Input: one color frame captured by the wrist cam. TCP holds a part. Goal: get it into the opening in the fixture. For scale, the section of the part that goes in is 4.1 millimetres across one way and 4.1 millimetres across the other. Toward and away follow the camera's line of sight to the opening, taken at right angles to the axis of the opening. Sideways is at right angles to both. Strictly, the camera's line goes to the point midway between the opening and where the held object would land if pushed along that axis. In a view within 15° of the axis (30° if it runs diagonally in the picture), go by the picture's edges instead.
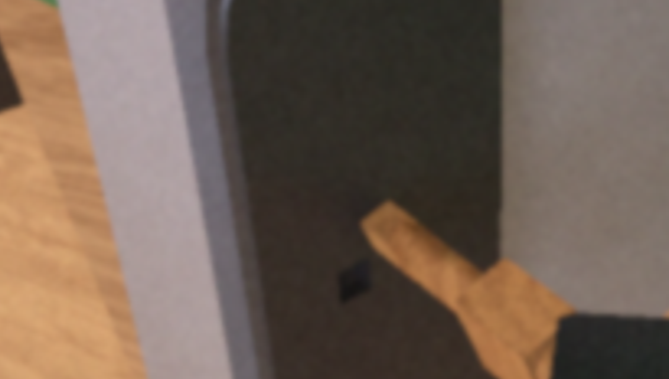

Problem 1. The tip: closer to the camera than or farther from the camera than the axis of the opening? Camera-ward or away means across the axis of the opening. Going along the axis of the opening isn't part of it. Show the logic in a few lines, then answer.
Tip at (380, 223), opening at (355, 280)
Gap along the axis ≈ 2.0 mm
Pushed straight in, it lands at (369, 216)
Its miss has a component of 21.9 px closer to the camera
Scale that way ≈ 5.8 px/mm
Offset = 21.9 / 5.8 = 3.8 mm
So: closer
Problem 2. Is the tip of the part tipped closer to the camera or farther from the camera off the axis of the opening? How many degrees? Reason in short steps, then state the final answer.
If it were straight, the part would be seen about 49° from end-on
It's seen about 44° from end-on
Its tail end leans 49 - 44 = 5° closer to the camera, so its tip points farther from the camera
So: farther, 5 deg
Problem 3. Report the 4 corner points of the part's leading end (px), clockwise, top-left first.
(359, 222), (388, 200), (400, 224), (373, 246)
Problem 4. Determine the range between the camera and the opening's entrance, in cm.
13.6 cm
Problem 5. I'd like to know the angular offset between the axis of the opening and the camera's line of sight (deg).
49 deg
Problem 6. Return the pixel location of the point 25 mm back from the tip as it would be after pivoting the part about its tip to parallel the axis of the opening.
(542, 315)
